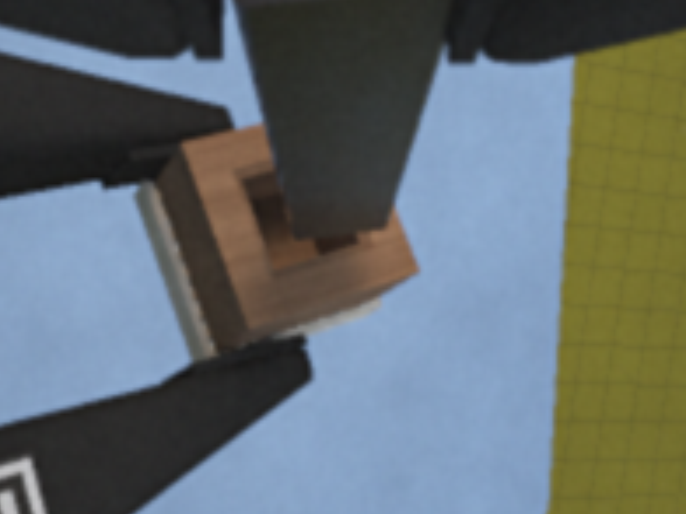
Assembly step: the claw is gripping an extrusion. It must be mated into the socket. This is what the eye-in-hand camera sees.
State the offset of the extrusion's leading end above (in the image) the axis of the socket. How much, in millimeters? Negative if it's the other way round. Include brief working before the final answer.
Tip at [334, 187], socket at [303, 208]
Gap along the axis ≈ 16.6 mm
Pushed straight in, it lands at [300, 218]
Its miss has a component of 10.4 px toward the bottom of the picture
Scale that way ≈ 5.66 px/mm
Offset = 10.4 / 5.66 = 1.8 mm
Final answer: -1.8
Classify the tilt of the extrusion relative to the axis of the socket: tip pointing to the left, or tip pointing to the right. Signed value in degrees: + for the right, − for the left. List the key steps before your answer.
Tip at [334, 187]
50 mm back along its center line: [335, 111]
If it were straight, that would be at [478, 56]
The difference has a component of 133.5 px to the left
At about 8.05 px/mm, that's 133.5 / 8.05 = 16.6 mm
Its back end leans asin(16.6 / 50) = 19° that way, so its tip points to the right
Final answer: 19
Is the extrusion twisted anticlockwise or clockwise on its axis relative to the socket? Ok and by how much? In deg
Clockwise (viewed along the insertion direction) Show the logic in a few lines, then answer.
Across its tip, its midline runs from [286, 194] to [382, 181]
Matched to the socket, that would run from [289, 204] to [379, 171]
So it's rolled about 13° clockwise
Final answer: 13° clockwise
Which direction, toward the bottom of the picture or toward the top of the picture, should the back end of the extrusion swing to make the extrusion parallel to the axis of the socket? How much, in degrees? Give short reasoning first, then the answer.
Tip at [334, 187]
50 mm back along its center line: [335, 111]
If it were straight, that would be at [478, 56]
The difference has a component of 66.2 px toward the bottom of the picture
At about 7.87 px/mm, that's 66.2 / 7.87 = 8.4 mm
Its back end leans asin(8.4 / 50) = 10° that way, so its tip points toward the top of the picture
Final answer: 10° up
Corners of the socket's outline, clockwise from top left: [242, 176], [329, 152], [363, 240], [276, 267]
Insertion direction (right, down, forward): [-0.38, 0.31, 0.87]
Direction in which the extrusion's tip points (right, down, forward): [-0.04, 0.17, 0.99]
